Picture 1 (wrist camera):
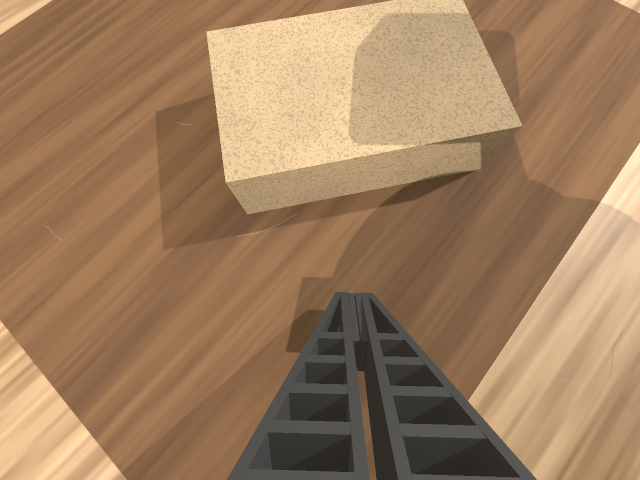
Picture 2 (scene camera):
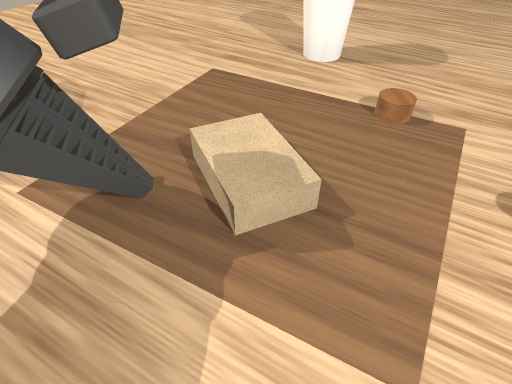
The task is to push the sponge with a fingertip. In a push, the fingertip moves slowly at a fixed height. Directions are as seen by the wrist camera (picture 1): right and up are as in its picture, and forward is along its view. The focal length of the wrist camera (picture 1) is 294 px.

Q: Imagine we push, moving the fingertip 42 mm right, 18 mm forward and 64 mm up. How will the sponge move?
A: It slides, and turns counterclockwise by about 15° (seen from above).

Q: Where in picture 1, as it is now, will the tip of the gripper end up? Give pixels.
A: (449, 141)

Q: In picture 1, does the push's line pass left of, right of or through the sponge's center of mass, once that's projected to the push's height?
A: Right of it

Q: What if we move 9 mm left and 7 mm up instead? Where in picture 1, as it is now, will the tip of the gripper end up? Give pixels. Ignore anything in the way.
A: (327, 288)

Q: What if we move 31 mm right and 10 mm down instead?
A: (441, 336)

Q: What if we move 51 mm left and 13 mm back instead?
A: (192, 316)
